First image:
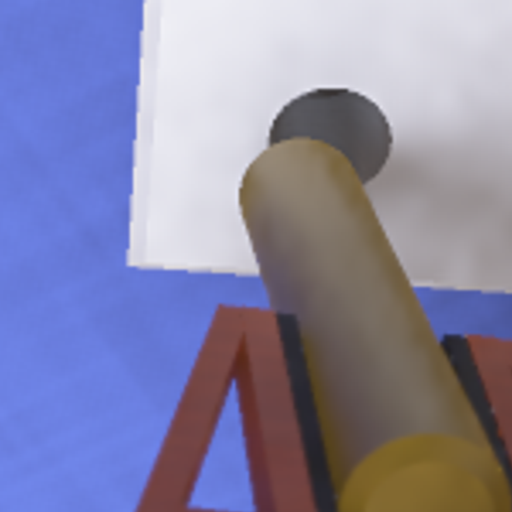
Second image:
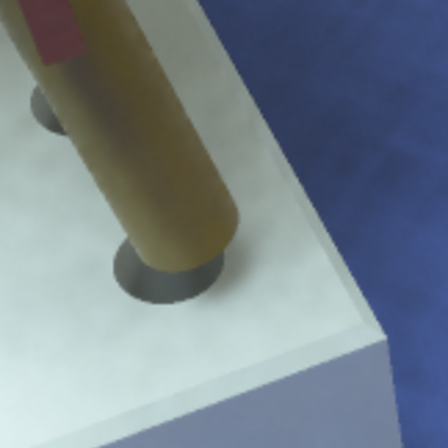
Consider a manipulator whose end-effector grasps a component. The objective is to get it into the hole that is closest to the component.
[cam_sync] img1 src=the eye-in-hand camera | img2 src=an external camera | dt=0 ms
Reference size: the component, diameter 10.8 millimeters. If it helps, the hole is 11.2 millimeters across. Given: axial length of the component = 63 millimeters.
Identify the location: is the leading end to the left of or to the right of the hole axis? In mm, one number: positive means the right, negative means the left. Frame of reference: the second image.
3

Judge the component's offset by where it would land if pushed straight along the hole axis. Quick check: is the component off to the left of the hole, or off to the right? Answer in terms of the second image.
It's off to the right.

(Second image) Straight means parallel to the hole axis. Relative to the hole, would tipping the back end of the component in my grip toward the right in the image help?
Yes

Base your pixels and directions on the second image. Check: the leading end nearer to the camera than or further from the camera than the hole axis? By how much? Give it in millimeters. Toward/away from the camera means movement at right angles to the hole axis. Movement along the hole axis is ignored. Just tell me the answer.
nearer, 2 mm
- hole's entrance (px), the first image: [329, 141]
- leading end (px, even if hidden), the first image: [297, 190]
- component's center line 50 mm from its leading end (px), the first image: [393, 430]
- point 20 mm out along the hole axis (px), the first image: [340, 258]
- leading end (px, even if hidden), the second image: [191, 237]
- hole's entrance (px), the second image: [168, 261]
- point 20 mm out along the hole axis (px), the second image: [138, 125]
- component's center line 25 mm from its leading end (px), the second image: [95, 67]
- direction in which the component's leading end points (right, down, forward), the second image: [0.22, 0.57, 0.79]
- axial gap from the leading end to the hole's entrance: 6 mm
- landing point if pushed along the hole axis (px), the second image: [199, 274]
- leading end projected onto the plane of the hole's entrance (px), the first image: [295, 160]
